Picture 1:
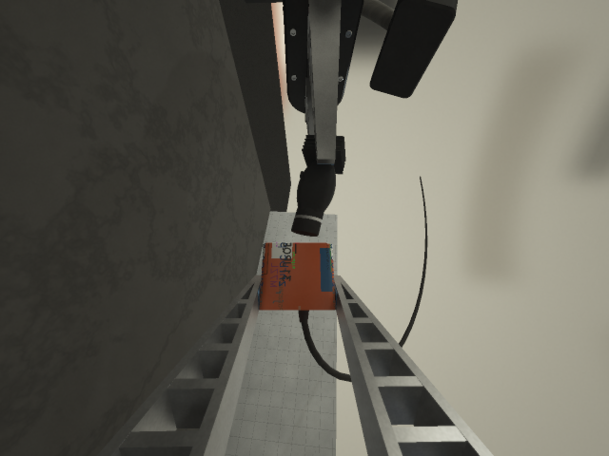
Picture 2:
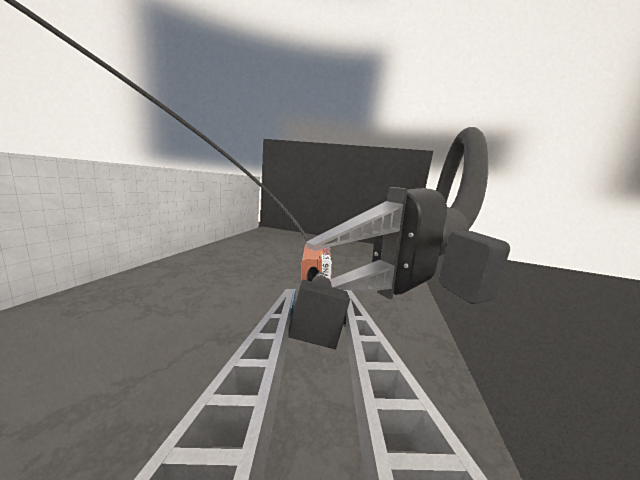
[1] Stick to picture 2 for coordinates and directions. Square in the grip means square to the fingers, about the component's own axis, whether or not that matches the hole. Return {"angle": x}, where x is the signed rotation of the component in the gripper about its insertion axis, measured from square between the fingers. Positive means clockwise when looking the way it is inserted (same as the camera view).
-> {"angle": 14}
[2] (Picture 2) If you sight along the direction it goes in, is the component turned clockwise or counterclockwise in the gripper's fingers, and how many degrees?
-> Clockwise, 14 degrees
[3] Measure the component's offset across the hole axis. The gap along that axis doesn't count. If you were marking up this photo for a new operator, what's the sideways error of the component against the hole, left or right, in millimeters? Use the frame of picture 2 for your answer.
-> Right, 4 mm
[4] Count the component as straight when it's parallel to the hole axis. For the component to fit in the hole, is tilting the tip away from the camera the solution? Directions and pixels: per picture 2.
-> No
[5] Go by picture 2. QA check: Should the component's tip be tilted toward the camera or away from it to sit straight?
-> The tip should be tilted 14° toward the camera.
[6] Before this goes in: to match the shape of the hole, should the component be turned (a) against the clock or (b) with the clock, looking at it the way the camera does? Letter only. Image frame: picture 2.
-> a
